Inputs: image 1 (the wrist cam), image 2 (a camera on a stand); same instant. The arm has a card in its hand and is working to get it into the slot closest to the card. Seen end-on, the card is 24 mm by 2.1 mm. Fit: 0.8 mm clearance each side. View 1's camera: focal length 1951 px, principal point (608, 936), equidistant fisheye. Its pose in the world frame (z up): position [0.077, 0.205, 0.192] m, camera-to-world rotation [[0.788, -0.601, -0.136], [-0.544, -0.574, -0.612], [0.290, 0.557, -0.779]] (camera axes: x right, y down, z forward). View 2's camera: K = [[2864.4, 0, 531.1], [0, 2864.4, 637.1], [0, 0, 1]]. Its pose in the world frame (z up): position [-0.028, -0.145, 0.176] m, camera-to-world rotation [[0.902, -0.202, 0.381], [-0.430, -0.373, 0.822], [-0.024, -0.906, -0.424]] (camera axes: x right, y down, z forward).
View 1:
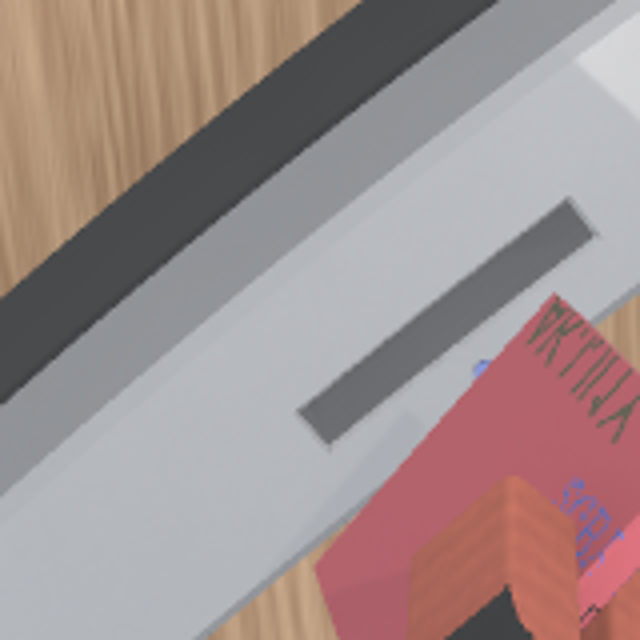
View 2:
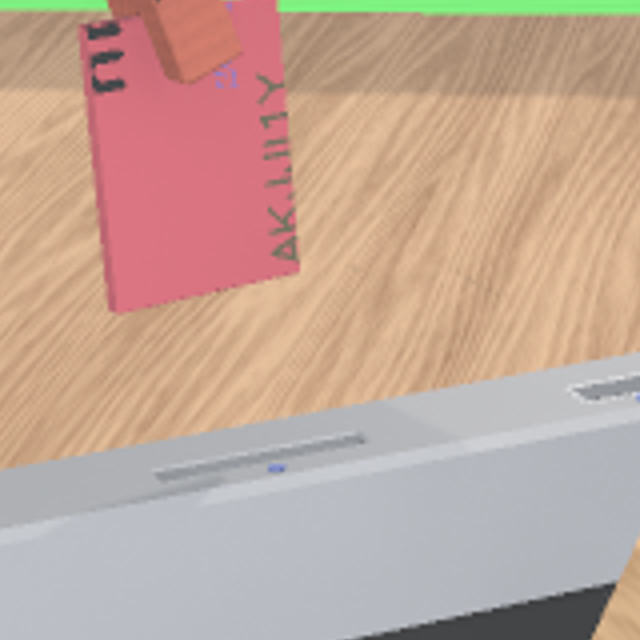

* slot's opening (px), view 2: (261, 455)
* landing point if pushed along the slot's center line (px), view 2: (218, 458)
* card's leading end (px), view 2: (205, 292)
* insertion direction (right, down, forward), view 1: [-0.29, -0.56, 0.78]
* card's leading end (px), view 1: (442, 438)
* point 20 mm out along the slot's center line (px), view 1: (514, 410)

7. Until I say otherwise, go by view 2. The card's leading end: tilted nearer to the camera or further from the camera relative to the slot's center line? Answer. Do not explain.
nearer

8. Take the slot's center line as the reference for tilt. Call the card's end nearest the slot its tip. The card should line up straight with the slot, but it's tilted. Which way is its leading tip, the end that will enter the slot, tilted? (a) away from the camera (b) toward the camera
b
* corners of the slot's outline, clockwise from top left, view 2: (152, 470), (356, 431), (368, 441), (162, 480)
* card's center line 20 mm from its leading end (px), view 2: (189, 117)
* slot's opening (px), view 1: (447, 324)
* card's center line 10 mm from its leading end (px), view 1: (473, 488)

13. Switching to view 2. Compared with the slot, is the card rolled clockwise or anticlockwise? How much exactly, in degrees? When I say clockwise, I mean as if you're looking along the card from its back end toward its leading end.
anticlockwise, 10.9 degrees

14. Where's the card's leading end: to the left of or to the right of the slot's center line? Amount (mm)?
left, 5.1 mm

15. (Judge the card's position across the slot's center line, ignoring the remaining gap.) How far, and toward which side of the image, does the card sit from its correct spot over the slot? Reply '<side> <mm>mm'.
left 5.1mm
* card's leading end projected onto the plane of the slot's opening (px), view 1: (383, 347)
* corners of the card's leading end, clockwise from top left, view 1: (553, 291), (576, 310), (336, 582), (312, 565)
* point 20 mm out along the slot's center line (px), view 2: (250, 292)
